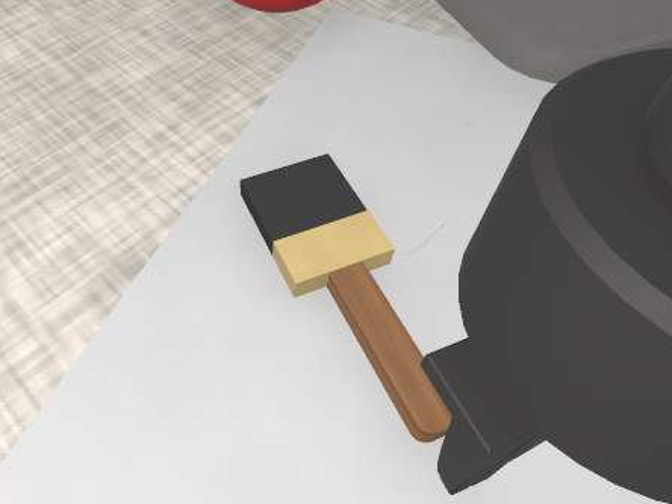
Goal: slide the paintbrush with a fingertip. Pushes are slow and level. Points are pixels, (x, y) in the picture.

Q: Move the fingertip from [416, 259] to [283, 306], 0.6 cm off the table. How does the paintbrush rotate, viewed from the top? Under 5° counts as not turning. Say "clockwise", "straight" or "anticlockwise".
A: clockwise

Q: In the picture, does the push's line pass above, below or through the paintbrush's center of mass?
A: Below it

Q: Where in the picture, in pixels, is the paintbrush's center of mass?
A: [335, 258]
